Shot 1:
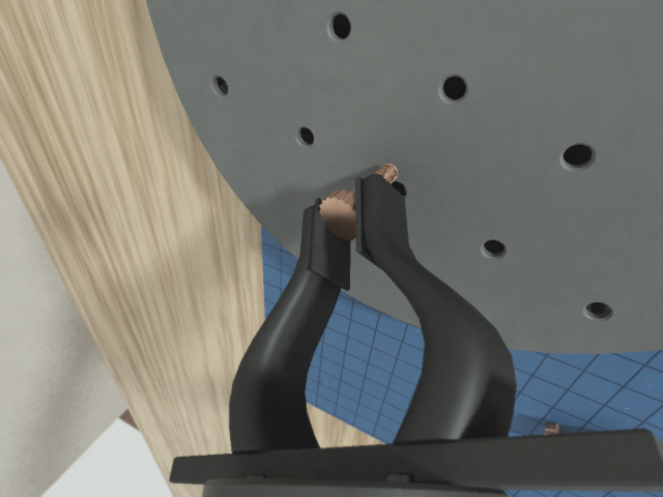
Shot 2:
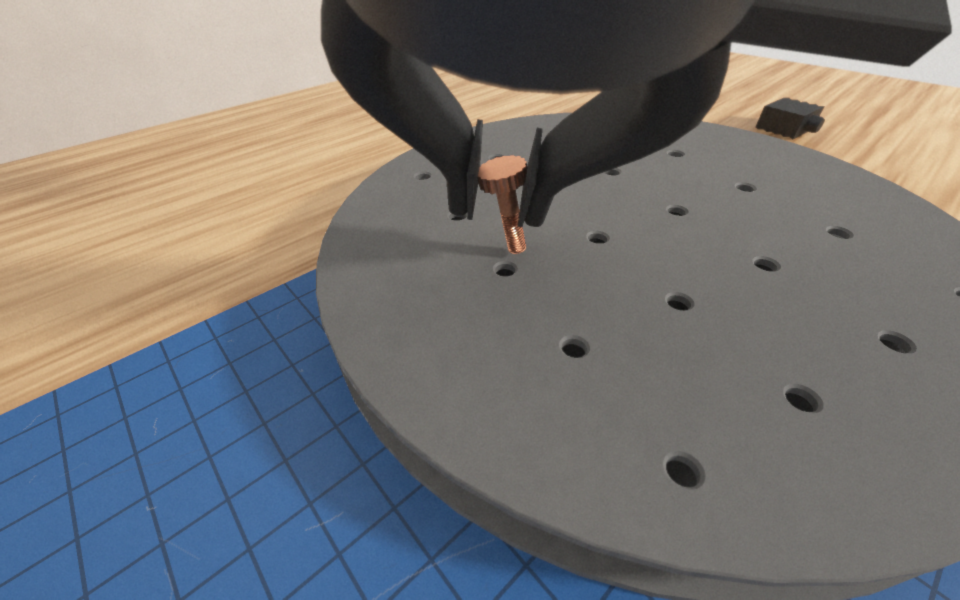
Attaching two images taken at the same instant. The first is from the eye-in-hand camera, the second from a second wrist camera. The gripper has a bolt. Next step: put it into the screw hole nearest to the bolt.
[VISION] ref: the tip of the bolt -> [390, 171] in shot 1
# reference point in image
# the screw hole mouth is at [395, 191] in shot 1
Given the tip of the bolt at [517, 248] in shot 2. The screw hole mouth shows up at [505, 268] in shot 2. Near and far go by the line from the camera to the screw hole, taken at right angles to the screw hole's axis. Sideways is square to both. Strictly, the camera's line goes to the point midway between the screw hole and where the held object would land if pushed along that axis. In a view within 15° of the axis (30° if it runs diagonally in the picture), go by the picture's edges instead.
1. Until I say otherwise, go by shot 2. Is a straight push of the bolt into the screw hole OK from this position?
Not yet. Swing the bolt's tail end 12° right, pivoting on its tip. Shift the bolt 3.6 mm left and 7.5 mm to the near side. Then slide it straight in.
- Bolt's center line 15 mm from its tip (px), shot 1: [365, 195]
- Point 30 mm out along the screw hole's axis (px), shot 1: [360, 238]
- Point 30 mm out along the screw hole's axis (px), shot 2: [507, 180]
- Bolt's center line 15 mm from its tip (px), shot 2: [509, 208]
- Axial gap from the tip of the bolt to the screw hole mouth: 2.3 mm
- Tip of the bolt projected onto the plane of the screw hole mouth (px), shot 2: [517, 254]
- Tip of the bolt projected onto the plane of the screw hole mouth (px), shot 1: [392, 168]

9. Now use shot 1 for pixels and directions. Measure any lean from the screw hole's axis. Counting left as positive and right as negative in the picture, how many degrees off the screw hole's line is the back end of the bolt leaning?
4°

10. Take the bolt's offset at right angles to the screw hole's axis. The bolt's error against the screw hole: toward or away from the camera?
Toward

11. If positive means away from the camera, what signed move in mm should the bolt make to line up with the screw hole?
+6.2 mm
